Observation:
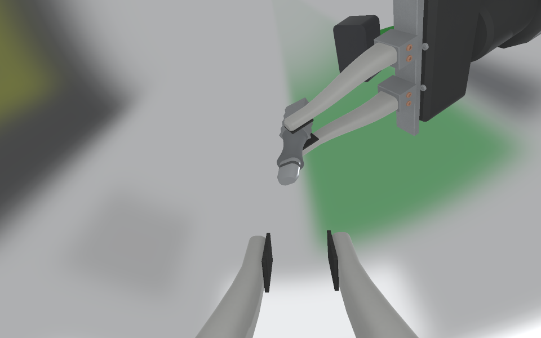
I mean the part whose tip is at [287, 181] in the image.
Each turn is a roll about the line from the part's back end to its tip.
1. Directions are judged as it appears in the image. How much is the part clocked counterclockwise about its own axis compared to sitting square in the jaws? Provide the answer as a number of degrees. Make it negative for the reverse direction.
+20
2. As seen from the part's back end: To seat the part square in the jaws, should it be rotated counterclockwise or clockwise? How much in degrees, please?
20 deg counterclockwise
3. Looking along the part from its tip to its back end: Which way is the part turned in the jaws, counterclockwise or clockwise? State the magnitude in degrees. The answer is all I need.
20 deg counterclockwise
